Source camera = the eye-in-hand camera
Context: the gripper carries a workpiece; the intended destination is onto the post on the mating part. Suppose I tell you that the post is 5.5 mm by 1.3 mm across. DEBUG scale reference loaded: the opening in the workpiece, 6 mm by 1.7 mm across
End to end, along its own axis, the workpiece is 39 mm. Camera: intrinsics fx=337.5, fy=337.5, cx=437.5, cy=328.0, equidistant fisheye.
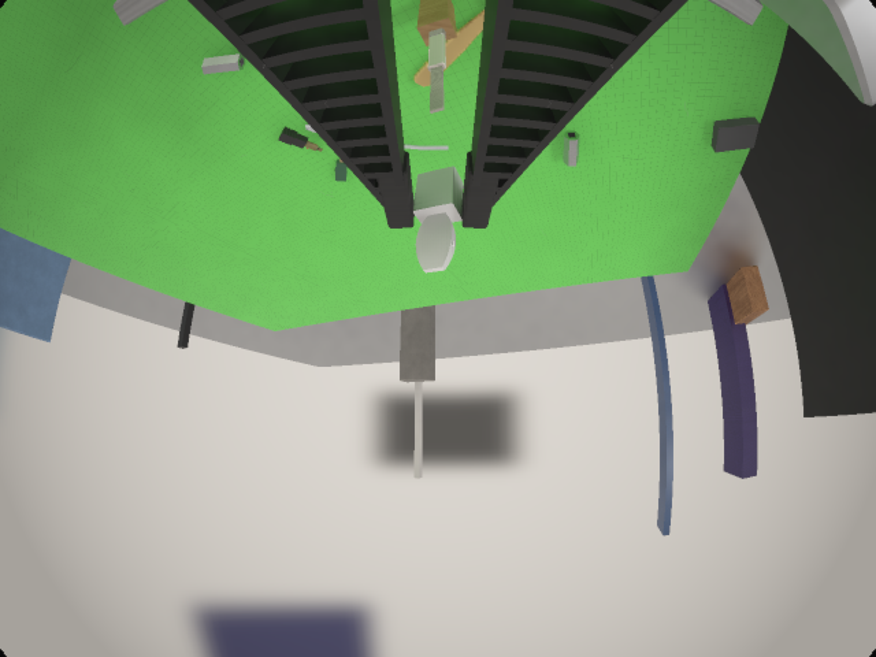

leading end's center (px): [440, 178]
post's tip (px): [436, 110]
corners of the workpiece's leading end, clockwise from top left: [416, 174], [454, 165], [463, 183], [427, 191]
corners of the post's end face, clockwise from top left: [429, 111], [443, 107], [444, 109], [430, 113]
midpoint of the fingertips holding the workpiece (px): [438, 217]
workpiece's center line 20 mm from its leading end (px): [437, 221]
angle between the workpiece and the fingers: 87.8 deg
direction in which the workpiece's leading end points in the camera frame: [0.06, -0.95, 0.30]
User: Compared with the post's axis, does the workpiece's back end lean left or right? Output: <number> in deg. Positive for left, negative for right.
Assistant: 3.3
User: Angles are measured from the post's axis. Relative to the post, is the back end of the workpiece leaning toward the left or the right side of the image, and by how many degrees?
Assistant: Toward the left side, 3.3 degrees
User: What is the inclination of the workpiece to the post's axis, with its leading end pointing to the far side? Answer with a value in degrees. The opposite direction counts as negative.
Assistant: 2.2
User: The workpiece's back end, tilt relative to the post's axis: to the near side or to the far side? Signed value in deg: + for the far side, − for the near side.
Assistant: -2.2
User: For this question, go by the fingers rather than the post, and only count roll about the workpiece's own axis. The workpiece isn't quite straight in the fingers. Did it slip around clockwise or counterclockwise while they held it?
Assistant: It slipped around counterclockwise, 21.8 degrees.
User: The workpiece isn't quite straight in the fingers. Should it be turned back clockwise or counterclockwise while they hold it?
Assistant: It should be turned back clockwise, 21.8 degrees.
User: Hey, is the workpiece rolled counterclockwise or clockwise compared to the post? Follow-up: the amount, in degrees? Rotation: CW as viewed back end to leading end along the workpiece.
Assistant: counterclockwise, 0.9 deg
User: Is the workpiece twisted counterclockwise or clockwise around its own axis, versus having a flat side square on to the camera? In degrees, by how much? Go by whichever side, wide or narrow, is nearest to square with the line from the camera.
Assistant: counterclockwise, 24.3 deg
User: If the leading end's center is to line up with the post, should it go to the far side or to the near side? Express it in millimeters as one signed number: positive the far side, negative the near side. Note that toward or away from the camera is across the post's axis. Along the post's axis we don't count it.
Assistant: -12.4
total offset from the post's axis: 12.4 mm
